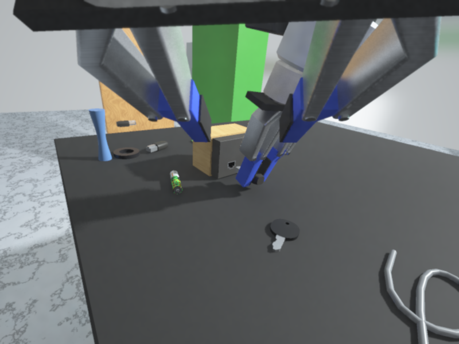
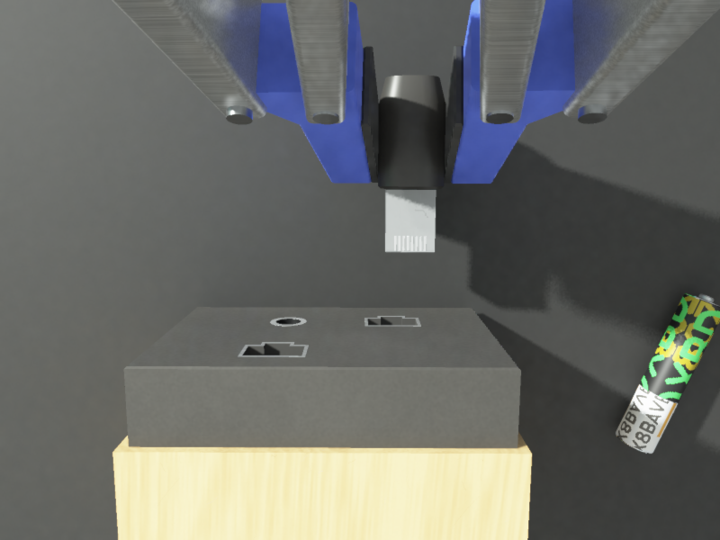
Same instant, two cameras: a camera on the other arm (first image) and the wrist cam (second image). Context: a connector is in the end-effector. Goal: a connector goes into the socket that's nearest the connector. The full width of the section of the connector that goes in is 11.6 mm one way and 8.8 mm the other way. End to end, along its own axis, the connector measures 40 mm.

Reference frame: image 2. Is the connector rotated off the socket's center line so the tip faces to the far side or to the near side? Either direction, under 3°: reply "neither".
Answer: neither
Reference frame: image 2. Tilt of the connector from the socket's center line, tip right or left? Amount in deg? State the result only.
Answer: 0°
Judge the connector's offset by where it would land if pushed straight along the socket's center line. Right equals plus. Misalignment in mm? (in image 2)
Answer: 4.1 mm
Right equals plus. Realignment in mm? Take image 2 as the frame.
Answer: -4.1 mm
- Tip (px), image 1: (238, 168)
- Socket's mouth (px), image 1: (231, 164)
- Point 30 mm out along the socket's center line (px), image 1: (246, 172)
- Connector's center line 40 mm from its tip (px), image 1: (260, 180)
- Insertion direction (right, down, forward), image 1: [-0.64, -0.37, 0.68]
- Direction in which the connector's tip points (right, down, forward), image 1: [-0.64, -0.37, 0.68]
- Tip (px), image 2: (409, 251)
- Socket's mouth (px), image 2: (392, 322)
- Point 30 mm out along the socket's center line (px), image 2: (393, 200)
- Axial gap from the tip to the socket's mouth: 18.0 mm
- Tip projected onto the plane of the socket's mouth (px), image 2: (408, 323)
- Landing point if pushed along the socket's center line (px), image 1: (229, 163)
